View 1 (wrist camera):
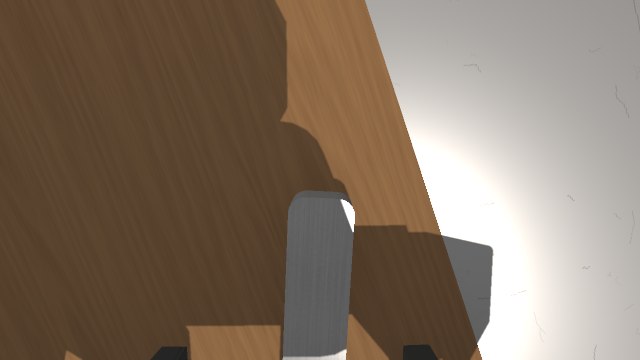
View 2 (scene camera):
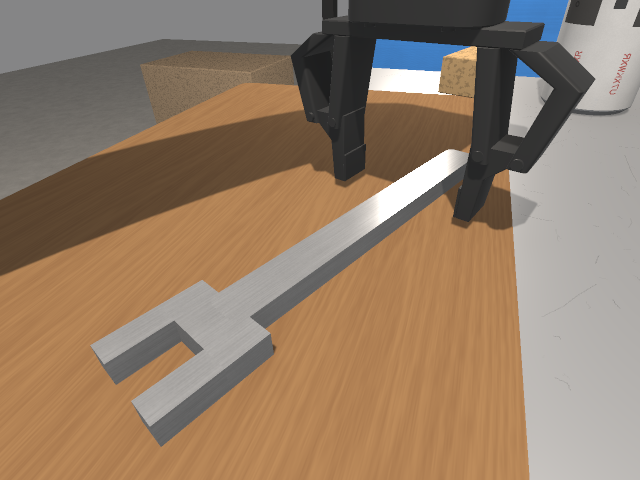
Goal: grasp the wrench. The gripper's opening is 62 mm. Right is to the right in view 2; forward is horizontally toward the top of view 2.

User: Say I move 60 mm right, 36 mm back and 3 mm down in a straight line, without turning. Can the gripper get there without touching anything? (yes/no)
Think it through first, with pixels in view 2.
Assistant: Path of the gripper's tip: [403, 190] to [551, 230]
Height above the table: 5 mm to 2 mm
After 28 mm, a finger hits the wrench at [393, 183].
Answer: no
